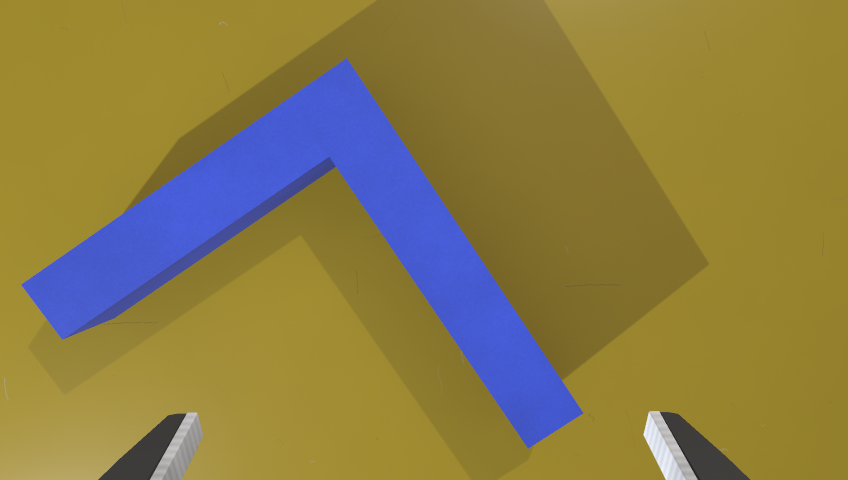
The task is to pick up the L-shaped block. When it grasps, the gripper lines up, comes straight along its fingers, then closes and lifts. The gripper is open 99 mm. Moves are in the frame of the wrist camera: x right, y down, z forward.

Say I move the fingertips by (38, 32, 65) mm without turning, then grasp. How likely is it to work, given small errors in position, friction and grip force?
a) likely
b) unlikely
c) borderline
b

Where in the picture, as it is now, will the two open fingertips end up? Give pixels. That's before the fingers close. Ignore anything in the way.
(391, 451) and (677, 450)

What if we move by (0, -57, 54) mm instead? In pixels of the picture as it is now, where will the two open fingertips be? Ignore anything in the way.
(271, 189) and (575, 189)

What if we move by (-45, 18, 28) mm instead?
(80, 453) and (439, 452)

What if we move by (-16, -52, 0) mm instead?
(129, 188) and (574, 187)

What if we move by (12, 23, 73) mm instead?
(319, 416) and (593, 416)

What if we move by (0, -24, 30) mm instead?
(246, 299) and (600, 298)

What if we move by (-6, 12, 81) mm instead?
(276, 379) and (538, 378)

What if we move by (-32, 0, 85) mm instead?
(211, 346) and (468, 345)
